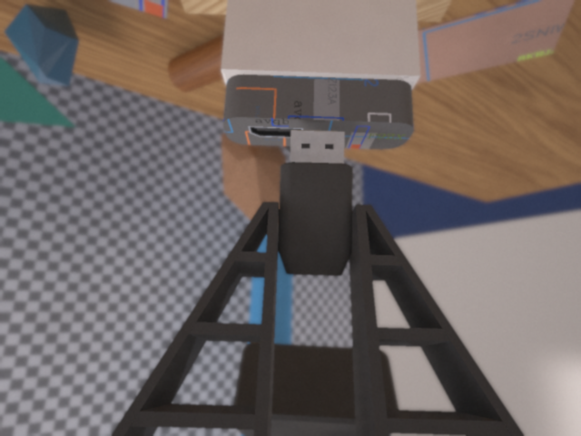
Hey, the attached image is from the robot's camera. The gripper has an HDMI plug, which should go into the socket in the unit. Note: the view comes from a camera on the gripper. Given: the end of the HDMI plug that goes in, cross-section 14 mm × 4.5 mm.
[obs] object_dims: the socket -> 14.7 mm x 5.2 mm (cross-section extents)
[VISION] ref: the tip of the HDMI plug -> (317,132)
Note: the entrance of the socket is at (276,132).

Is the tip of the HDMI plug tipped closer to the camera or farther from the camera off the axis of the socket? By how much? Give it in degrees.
9.3 deg closer
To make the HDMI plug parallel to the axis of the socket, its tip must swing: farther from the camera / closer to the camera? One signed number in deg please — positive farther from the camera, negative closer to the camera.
9.3
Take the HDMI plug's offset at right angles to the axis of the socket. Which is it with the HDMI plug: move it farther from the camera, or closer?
Move it farther from the camera, 7.3 mm.
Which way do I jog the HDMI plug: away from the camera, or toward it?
away
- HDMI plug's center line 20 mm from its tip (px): (315,207)
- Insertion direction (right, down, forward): [0.04, -0.97, 0.23]
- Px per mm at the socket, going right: 3.4
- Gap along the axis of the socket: 3.6 mm
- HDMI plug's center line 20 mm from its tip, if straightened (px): (315,205)
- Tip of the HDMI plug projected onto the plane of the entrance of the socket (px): (317,120)
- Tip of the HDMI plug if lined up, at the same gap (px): (275,143)
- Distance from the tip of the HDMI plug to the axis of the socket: 13.6 mm
